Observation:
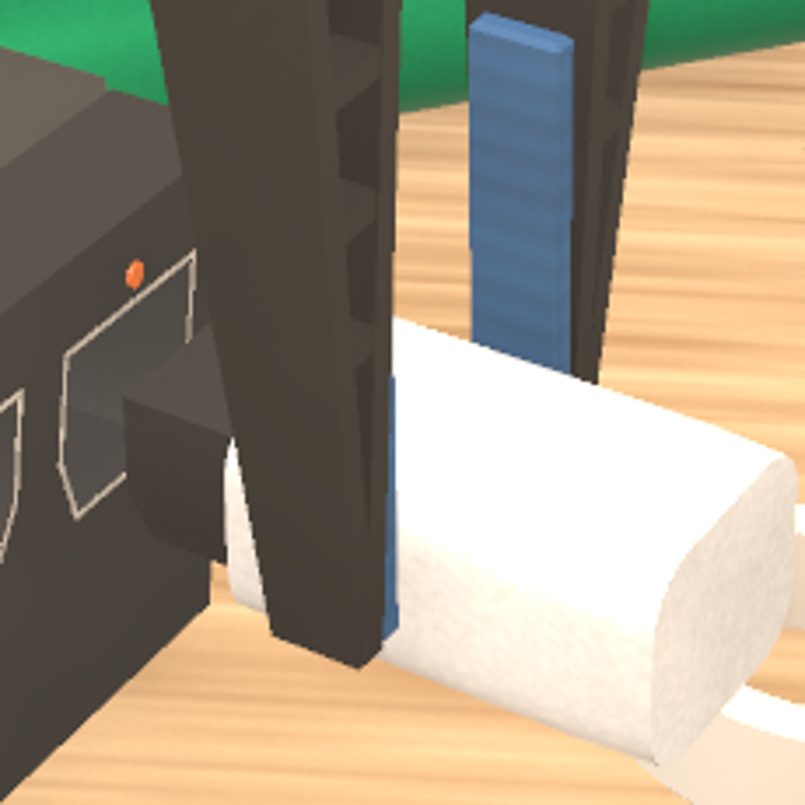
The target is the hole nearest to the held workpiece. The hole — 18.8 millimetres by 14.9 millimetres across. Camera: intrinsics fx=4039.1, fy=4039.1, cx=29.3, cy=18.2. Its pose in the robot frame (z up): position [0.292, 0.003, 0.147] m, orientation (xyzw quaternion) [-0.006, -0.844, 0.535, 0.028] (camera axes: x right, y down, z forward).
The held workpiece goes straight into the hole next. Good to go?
No. Swing the held workpiece's tail end 5 degrees away from the viewer, pivoting on its tip. Roll it 7 degrees clockwise, as seen from its tail end. Then guide it straight in.

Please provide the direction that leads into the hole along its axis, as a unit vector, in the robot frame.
[0.83, -0.55, 0.00]

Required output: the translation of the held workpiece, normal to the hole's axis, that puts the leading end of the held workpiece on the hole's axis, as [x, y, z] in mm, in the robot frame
[0.0, 0.0, 0.0]

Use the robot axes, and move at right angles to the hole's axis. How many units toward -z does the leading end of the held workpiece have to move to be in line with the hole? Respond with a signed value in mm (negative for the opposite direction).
0.0

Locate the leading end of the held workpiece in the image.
(195, 415)

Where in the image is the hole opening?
(126, 391)

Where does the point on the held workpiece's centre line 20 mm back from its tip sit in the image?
(421, 498)

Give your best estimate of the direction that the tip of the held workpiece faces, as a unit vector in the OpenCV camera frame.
[-0.81, -0.25, 0.54]

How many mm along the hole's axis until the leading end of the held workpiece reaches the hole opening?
6.0 mm

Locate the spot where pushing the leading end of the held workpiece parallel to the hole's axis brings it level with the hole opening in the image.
(126, 391)

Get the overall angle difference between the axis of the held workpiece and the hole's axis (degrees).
6 degrees
